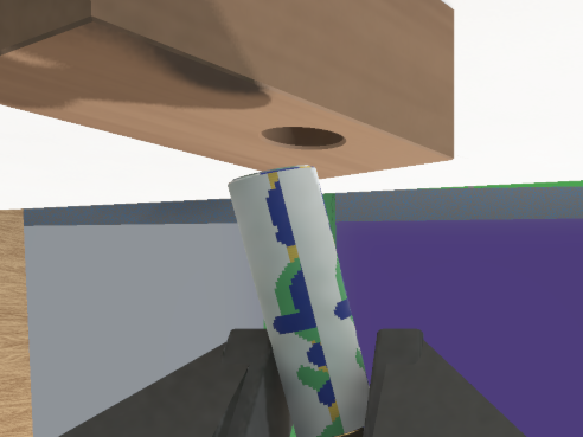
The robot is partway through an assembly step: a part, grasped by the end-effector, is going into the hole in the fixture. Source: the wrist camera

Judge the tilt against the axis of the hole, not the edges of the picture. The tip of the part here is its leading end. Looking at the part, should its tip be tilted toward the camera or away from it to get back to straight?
away

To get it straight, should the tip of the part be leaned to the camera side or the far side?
Lean it 7° to the far side.

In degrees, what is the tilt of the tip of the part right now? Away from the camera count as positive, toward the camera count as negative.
-7°

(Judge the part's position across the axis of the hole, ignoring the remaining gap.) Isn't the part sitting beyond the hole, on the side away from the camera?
No

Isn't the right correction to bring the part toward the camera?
No

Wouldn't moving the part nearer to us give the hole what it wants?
No

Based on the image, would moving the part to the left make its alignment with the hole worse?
Yes

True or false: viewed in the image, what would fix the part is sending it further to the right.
True

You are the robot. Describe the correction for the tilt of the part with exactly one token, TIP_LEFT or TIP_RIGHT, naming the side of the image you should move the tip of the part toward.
TIP_RIGHT
